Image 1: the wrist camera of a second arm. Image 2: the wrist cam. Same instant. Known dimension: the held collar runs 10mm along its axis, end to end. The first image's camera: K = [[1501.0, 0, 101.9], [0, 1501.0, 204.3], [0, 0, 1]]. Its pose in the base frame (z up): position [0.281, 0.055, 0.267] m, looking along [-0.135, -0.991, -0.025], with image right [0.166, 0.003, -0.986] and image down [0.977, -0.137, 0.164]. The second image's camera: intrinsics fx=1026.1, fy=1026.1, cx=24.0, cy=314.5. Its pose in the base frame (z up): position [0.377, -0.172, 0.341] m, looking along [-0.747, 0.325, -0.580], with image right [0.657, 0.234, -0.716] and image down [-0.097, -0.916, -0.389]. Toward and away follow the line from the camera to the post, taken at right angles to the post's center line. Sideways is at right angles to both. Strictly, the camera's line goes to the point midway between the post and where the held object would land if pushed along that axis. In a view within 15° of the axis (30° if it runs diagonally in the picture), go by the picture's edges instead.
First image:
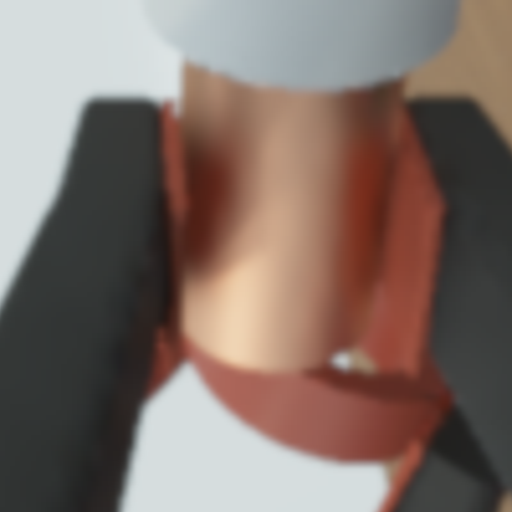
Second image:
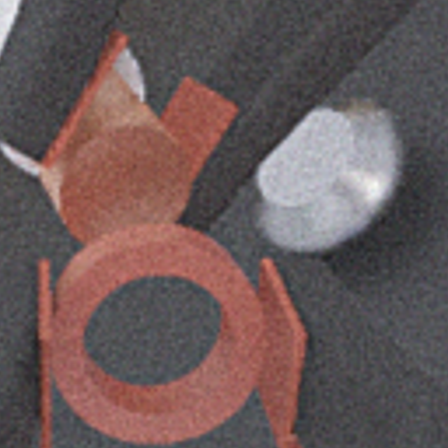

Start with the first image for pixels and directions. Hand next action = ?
Swing the held collar's rear end 16 degrees right and 7 degrees away from the camera, pivoting on its leading end. Move the held collar 7.3 mm left and 14.4 mm toward the camera. Then guide it straight on.
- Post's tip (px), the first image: [272, 302]
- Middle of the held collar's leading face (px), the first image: [339, 308]
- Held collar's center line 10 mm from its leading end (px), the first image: [307, 373]
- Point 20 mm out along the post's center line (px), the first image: [259, 437]
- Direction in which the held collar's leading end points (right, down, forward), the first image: [0.30, -0.80, -0.52]
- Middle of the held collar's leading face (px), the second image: [150, 321]
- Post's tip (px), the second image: [125, 190]
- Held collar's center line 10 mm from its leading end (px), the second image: [157, 346]
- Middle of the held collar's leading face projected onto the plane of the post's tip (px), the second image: [126, 280]
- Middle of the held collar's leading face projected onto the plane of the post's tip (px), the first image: [349, 226]
